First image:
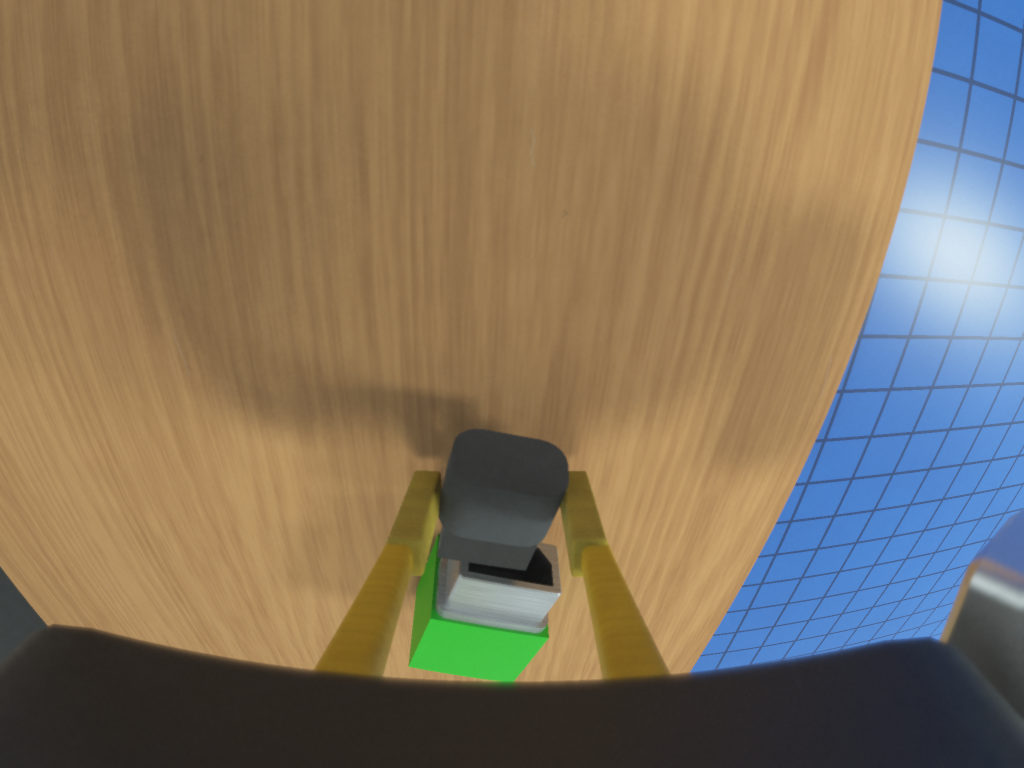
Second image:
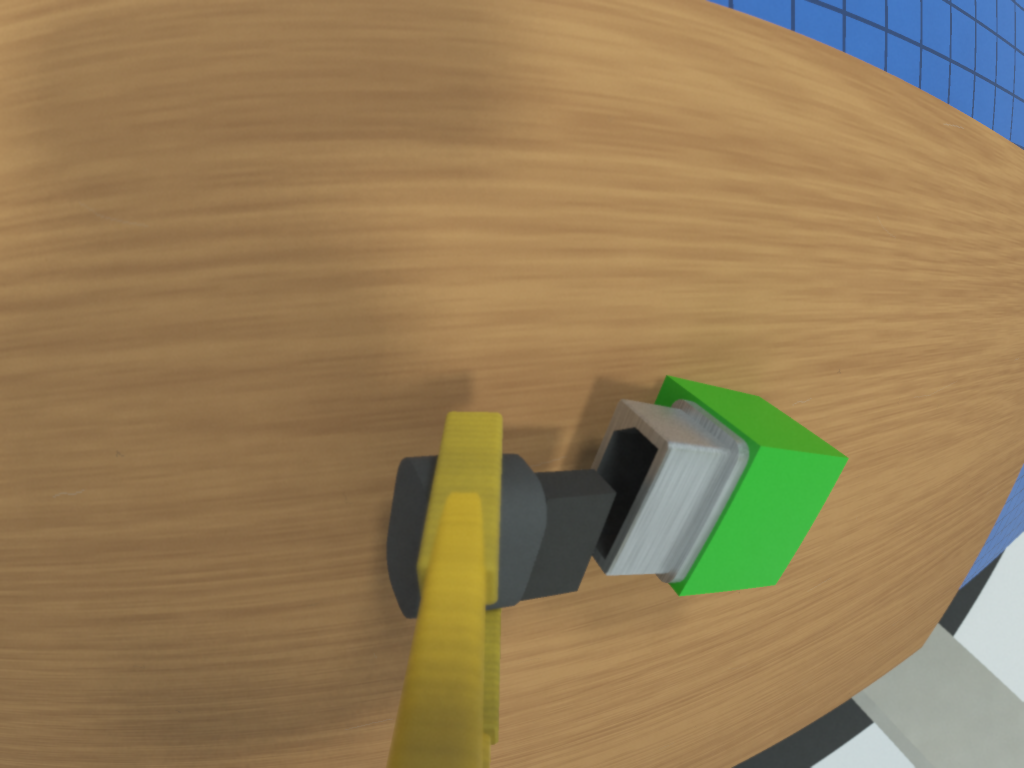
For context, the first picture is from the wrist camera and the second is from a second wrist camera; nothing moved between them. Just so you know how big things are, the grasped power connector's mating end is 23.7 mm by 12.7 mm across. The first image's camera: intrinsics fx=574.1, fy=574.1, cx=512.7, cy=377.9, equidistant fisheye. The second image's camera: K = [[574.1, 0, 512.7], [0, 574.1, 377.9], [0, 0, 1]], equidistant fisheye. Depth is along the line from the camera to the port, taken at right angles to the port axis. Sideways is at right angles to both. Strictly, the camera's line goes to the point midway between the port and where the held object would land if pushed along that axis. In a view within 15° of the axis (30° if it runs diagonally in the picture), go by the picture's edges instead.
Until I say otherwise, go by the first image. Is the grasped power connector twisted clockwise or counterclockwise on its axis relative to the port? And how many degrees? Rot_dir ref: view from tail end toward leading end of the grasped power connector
clockwise, 1°
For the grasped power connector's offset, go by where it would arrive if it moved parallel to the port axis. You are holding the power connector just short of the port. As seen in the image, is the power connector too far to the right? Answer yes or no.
No
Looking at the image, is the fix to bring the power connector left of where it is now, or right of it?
The fix is to bring it right.
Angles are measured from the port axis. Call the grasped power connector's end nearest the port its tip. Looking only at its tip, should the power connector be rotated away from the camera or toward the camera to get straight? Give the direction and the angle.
Toward the camera, 6°
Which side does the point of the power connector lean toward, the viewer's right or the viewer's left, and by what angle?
The viewer's right, 4°
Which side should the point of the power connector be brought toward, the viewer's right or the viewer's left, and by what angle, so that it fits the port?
The viewer's left, 4°
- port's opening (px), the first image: [511, 560]
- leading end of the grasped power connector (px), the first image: [482, 545]
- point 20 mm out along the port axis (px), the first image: [536, 514]
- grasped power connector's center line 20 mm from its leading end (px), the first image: [498, 500]
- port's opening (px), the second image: [613, 487]
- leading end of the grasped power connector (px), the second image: [580, 524]
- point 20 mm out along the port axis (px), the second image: [518, 479]
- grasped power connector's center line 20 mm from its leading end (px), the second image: [484, 534]
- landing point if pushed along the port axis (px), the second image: [593, 524]
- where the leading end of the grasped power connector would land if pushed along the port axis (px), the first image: [479, 552]
